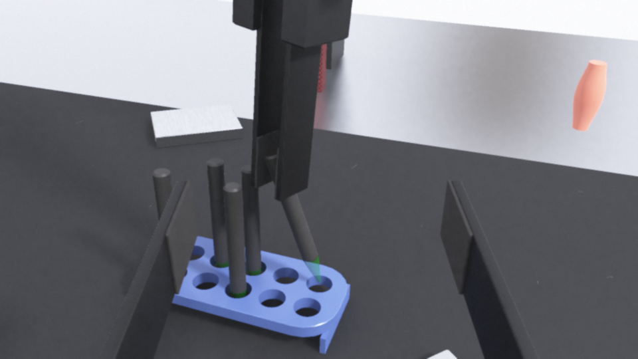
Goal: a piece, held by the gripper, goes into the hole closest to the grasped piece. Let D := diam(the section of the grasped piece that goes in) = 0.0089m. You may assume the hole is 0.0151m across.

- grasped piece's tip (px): x=319, y=281
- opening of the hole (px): x=319, y=283
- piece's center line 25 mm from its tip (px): x=306, y=247
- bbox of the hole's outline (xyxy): [306, 275, 332, 292]
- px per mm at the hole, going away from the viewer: 1.2
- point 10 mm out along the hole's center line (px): x=319, y=269
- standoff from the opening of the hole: 2.6 mm
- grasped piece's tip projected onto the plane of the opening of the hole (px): x=319, y=285
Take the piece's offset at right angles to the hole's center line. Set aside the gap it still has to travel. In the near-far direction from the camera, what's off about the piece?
It's too near the camera.
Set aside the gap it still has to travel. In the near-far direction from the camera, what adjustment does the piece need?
Move it farther from the camera.
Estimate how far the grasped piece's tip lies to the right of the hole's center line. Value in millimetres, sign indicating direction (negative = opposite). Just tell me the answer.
0.0
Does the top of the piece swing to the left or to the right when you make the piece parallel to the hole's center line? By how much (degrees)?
right, 17.4°
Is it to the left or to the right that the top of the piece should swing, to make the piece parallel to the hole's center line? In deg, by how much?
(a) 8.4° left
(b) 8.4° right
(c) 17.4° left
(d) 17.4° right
d
